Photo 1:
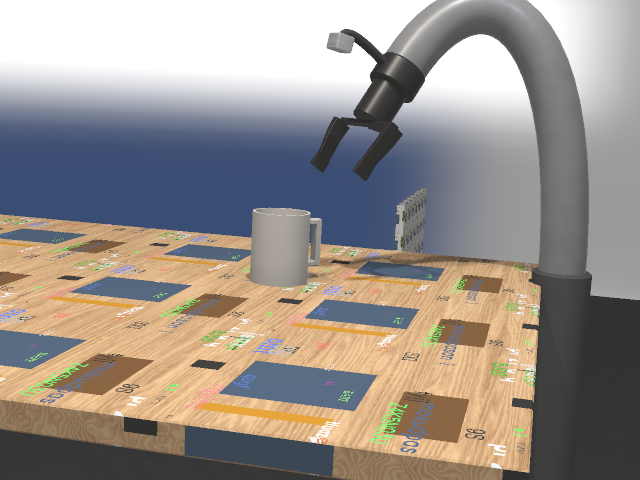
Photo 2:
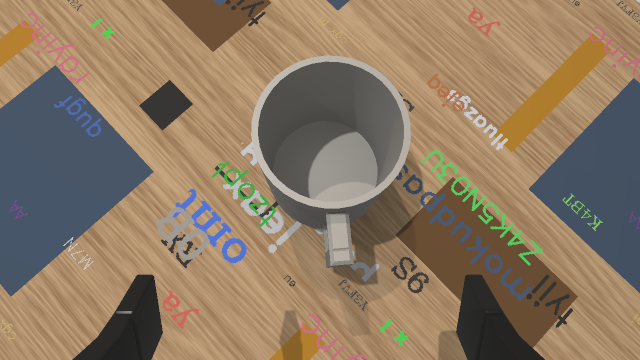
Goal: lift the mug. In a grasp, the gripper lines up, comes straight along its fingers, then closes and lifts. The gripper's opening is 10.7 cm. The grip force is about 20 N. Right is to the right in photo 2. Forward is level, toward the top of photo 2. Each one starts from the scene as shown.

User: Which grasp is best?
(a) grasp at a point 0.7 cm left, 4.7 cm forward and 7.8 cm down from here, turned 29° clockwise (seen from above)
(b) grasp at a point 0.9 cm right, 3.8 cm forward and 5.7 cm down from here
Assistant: (a)

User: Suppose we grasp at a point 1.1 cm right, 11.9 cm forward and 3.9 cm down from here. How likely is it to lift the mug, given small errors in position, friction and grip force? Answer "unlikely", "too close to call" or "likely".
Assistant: unlikely

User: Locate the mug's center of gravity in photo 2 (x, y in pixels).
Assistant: (328, 166)

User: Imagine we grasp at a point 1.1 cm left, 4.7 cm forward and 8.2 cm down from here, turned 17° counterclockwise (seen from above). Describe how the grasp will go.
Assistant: A finger hits the mug on the way in.

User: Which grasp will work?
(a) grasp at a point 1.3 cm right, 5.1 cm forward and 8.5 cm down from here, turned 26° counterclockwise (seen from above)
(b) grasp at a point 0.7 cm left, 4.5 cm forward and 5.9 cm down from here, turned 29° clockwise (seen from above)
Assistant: (a)

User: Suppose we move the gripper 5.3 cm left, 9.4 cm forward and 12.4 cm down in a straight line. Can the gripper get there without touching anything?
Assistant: No.
